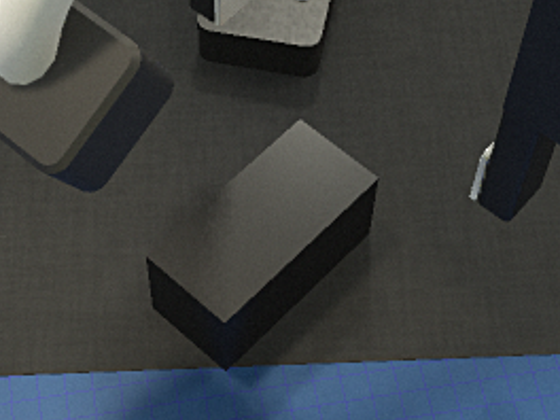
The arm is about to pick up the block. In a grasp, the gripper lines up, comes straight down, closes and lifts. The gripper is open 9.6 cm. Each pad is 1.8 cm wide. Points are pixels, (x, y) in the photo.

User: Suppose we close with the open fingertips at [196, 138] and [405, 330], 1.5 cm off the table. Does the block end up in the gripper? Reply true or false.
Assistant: true
